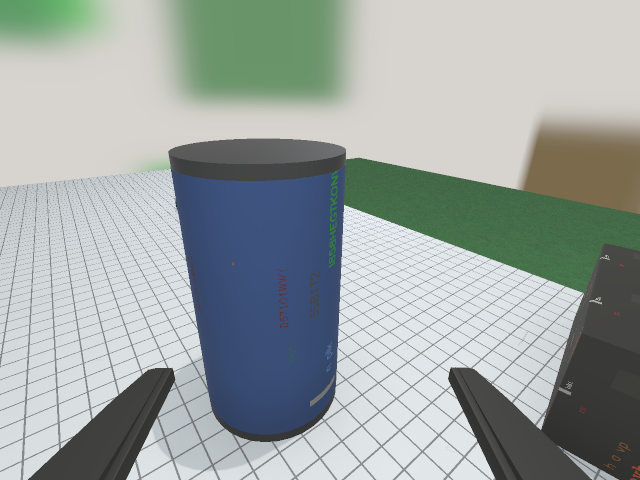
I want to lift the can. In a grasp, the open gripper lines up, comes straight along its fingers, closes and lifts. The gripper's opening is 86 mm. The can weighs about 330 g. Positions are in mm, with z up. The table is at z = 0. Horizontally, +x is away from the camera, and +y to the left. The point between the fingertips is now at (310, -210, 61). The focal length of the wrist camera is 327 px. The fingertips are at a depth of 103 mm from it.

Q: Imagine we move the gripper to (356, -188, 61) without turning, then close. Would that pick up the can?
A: Yes

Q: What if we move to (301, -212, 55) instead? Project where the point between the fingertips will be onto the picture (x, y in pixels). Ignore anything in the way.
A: (320, 414)
